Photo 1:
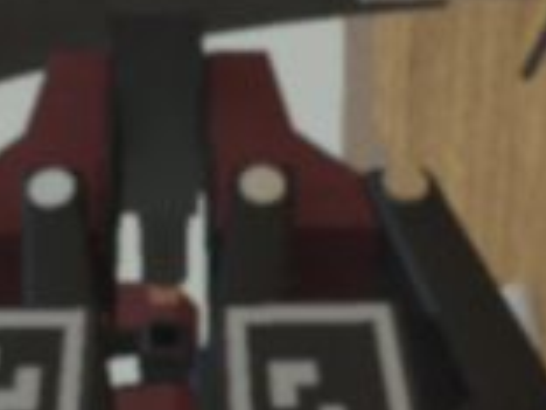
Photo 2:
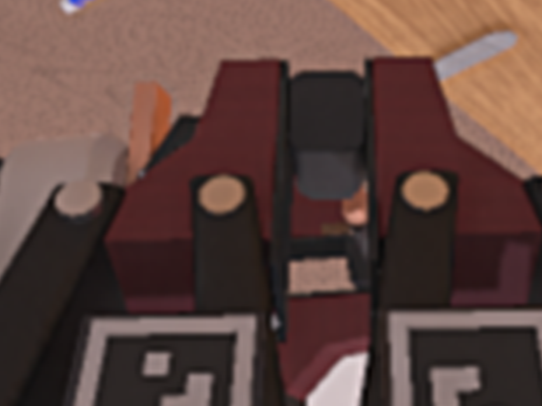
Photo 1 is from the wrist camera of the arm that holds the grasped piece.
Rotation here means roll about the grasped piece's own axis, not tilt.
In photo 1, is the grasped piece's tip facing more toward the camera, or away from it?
Away
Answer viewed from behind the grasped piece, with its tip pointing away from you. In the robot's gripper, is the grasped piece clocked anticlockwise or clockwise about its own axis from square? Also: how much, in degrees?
2 degrees clockwise
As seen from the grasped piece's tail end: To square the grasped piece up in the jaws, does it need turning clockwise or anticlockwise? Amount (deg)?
2 degrees anticlockwise
